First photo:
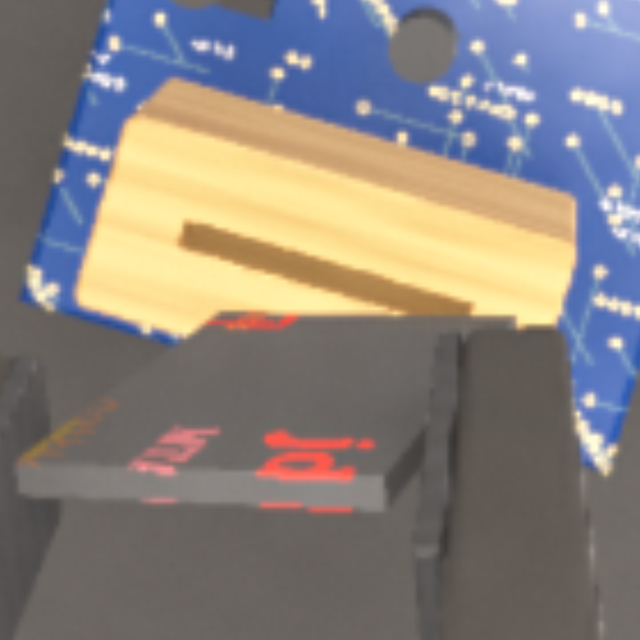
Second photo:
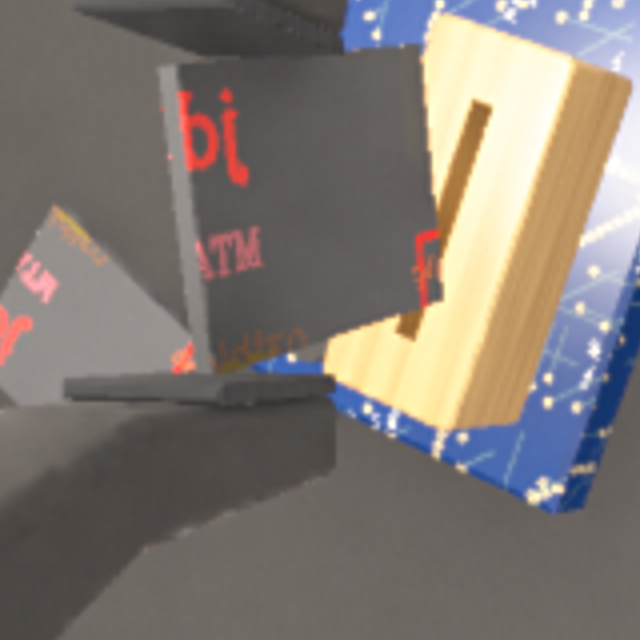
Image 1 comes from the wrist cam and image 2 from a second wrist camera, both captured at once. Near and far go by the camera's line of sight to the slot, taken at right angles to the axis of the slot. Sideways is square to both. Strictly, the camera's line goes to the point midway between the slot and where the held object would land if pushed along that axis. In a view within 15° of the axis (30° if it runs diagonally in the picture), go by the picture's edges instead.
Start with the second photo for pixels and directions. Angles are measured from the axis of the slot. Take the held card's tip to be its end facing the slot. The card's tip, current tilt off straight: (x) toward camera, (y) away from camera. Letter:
x
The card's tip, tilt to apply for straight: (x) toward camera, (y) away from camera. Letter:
y
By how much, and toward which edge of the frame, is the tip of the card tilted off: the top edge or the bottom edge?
12° toward the top edge
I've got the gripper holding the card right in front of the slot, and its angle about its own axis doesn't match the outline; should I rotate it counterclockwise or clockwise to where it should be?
Rotate it 20° clockwise.
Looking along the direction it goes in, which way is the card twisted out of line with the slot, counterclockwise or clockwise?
It's twisted 20° counterclockwise out of line.
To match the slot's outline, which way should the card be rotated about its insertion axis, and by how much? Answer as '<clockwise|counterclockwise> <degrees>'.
clockwise 20
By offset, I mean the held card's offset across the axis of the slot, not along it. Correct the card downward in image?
Yes
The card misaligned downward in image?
No
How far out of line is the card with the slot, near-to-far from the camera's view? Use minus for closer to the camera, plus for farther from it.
-1 mm
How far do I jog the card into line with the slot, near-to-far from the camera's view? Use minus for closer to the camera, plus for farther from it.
+1 mm
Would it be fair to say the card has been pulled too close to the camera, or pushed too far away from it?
pulled
